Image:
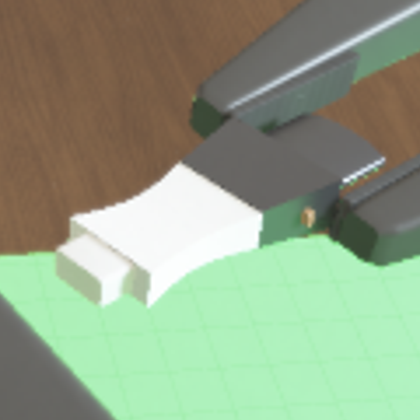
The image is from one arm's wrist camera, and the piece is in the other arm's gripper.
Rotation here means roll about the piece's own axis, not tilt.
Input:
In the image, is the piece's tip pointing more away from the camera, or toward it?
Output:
Toward
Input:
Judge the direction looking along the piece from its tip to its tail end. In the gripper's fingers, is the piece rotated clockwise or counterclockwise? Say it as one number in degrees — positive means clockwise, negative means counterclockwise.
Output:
-8
